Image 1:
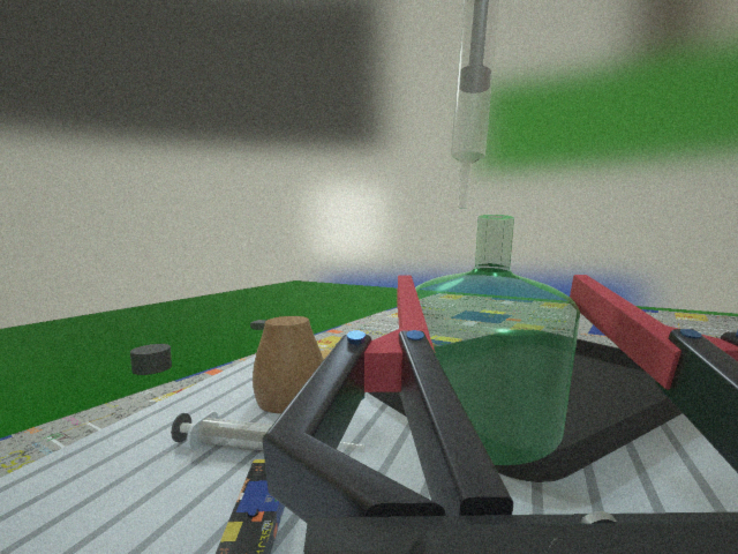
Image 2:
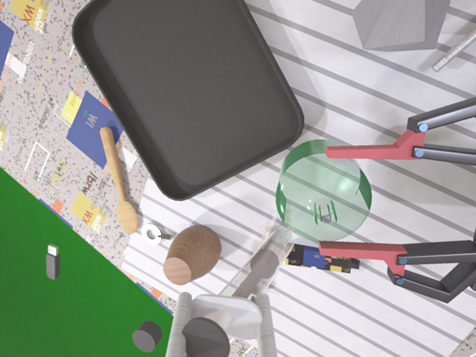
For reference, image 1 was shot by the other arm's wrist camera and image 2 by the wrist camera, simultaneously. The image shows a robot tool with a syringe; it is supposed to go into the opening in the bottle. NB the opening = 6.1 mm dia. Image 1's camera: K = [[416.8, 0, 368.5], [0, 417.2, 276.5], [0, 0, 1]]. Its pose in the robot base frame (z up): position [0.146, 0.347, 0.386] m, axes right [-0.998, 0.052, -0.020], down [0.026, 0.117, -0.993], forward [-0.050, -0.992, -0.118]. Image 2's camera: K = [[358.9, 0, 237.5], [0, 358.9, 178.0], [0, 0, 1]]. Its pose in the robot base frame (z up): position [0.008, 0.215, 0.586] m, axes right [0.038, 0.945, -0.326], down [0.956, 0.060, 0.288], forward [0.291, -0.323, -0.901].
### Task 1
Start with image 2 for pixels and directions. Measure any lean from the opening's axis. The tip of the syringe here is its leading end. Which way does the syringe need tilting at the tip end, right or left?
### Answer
Left
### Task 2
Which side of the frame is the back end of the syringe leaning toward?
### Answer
Left
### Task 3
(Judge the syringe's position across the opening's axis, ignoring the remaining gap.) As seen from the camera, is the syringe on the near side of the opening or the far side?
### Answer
far
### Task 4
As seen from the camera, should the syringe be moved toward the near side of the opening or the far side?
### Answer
near
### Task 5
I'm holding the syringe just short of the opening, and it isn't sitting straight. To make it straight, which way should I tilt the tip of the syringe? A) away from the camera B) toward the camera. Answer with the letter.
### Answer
B
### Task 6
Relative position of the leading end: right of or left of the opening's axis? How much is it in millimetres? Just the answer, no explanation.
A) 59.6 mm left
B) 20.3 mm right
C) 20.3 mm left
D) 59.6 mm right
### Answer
C
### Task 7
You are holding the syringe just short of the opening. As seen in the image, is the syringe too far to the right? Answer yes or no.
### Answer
No
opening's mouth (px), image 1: (496, 216)
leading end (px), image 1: (462, 208)
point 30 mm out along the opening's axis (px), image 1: (502, 128)
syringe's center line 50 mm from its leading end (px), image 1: (474, 82)
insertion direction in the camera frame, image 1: [0.01, 0.96, 0.28]
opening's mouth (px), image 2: (325, 219)
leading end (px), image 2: (291, 228)
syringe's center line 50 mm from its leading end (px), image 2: (265, 262)
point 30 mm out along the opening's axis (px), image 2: (329, 243)
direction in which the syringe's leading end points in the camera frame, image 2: [0.37, -0.19, 0.91]
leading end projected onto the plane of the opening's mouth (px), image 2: (291, 228)
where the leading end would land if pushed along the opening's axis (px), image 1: (462, 210)
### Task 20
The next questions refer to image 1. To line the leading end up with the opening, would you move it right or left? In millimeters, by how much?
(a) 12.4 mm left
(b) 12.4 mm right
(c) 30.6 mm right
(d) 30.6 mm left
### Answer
b
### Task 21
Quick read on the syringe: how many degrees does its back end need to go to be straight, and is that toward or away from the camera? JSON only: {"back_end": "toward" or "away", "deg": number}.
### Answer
{"back_end": "toward", "deg": 13}
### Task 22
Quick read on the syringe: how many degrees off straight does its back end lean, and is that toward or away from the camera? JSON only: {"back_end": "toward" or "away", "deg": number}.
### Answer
{"back_end": "away", "deg": 13}
